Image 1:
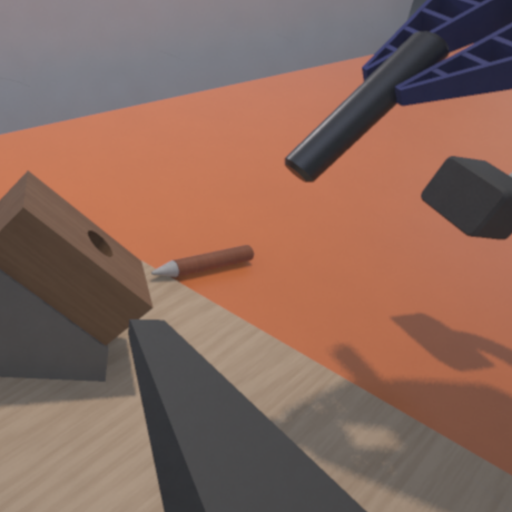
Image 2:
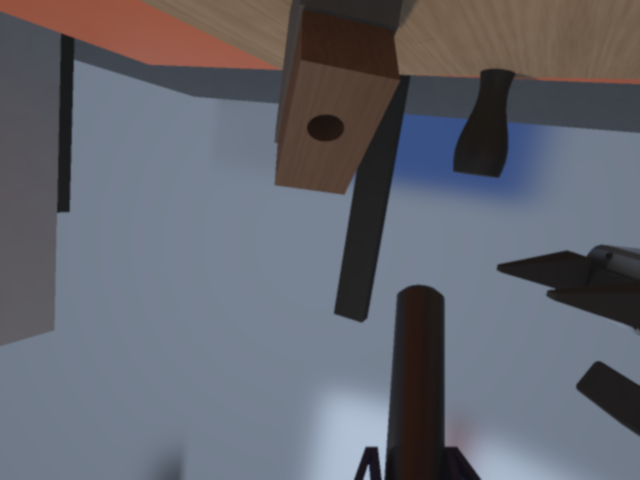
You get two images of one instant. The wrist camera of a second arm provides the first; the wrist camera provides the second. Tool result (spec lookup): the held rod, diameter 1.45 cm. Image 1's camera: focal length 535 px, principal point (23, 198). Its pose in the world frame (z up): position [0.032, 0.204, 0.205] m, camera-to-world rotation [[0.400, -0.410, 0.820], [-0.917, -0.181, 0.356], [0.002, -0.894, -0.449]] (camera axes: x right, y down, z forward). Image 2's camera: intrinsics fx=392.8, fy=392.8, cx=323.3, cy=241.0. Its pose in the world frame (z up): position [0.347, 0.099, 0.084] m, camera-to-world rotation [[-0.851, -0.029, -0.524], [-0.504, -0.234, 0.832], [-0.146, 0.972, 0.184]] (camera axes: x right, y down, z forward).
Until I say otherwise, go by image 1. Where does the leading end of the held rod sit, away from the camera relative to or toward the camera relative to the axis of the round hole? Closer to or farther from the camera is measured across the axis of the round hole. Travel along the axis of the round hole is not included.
toward
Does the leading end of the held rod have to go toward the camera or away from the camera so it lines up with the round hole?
away
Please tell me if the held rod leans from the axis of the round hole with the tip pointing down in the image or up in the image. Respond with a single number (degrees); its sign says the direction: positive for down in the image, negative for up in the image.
4
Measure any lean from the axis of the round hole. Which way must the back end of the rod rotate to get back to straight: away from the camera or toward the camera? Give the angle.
Toward the camera, 9°
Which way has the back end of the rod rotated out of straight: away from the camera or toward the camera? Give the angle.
Away from the camera, 9°
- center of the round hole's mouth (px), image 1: (100, 243)
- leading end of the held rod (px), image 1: (295, 173)
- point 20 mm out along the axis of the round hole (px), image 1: (129, 216)
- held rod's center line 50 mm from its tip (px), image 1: (395, 78)
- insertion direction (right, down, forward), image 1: [-0.64, 0.67, 0.38]
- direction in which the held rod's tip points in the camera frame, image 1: [-0.66, 0.72, 0.21]
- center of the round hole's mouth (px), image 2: (325, 128)
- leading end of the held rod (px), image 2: (420, 292)
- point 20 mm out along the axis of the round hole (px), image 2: (325, 163)
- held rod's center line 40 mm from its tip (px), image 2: (415, 432)
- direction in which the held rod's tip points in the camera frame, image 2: [0.16, -0.84, 0.52]
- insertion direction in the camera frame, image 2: [0.00, -0.88, 0.48]
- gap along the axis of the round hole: 85.8 mm
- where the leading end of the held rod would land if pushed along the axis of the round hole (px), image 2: (395, 98)
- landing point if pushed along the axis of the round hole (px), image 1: (140, 300)
